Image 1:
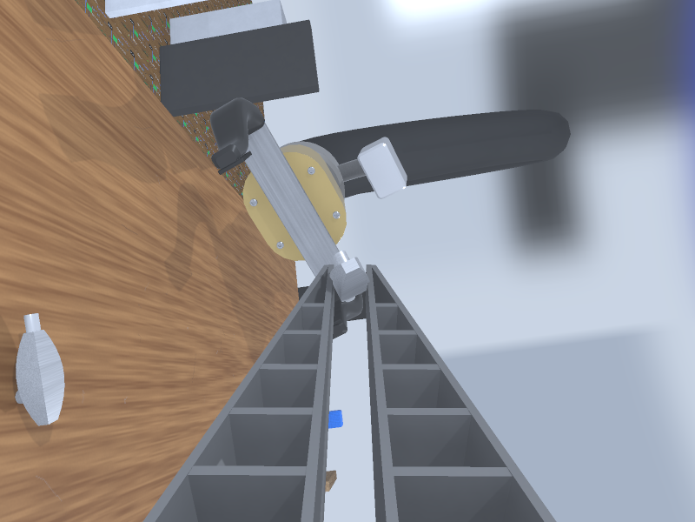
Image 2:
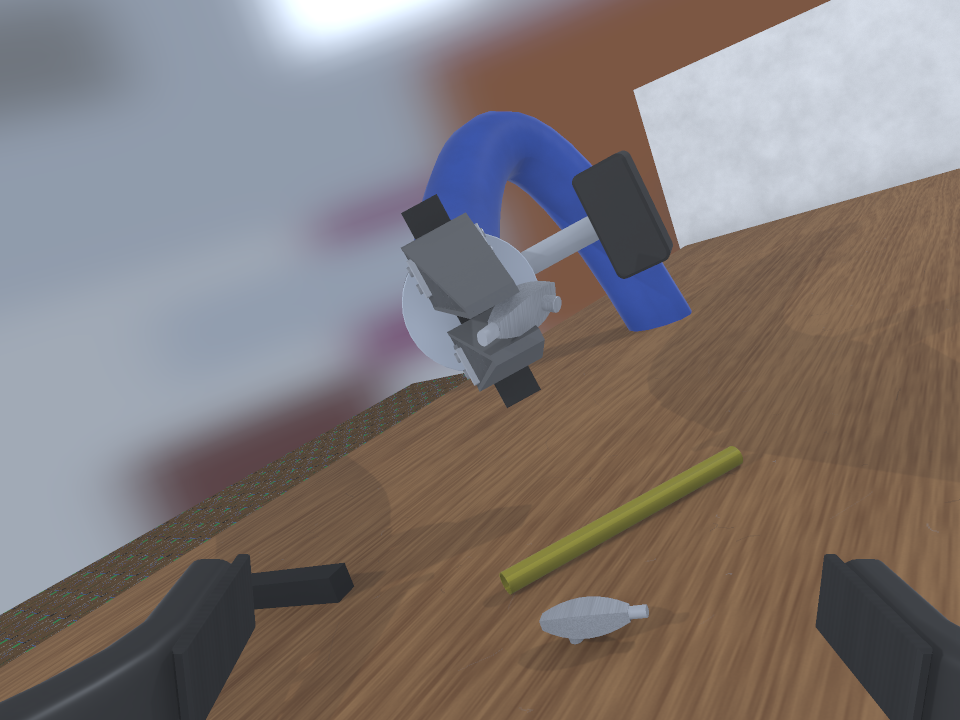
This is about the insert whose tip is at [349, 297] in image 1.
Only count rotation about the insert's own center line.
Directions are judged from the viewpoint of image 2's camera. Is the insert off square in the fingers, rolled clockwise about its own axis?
yes
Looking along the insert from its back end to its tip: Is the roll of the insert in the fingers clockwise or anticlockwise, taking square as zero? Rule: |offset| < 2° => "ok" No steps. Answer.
anticlockwise
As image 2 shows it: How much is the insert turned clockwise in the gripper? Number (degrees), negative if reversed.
26.5
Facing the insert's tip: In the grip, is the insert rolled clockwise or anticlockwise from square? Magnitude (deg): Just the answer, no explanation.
clockwise, 26.5°
